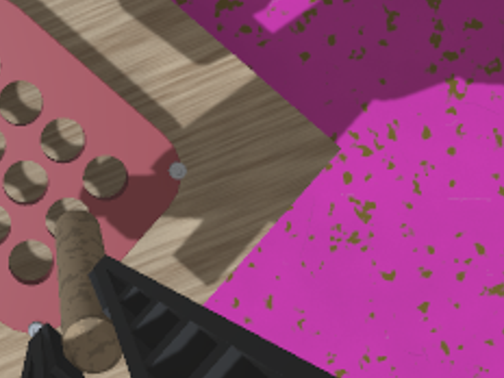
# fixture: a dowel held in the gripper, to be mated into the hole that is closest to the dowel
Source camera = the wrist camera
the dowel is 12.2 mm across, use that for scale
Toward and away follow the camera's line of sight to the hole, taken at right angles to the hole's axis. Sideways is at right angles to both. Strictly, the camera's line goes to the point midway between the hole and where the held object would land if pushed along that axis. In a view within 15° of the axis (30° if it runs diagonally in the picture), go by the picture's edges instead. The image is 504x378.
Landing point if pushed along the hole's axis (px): [68, 208]
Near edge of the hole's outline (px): [59, 199]
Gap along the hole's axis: 21.1 mm
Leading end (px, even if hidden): [77, 228]
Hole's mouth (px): [68, 220]
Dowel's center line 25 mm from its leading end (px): [83, 273]

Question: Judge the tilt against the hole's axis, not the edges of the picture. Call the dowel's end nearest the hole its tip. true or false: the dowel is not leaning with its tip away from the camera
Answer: true

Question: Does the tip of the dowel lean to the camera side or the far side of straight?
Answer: It leans to the camera side, by 7.2°.

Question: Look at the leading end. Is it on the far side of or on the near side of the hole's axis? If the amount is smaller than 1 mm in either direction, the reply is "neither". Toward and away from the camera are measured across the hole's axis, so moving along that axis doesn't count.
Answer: Near side

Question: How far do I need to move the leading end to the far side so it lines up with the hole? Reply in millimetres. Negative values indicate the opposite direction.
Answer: 3.2

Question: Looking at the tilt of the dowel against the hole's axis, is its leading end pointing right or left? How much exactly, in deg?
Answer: Right, 7.0°

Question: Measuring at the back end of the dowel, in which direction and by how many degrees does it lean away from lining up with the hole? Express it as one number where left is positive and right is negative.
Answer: +7.0°
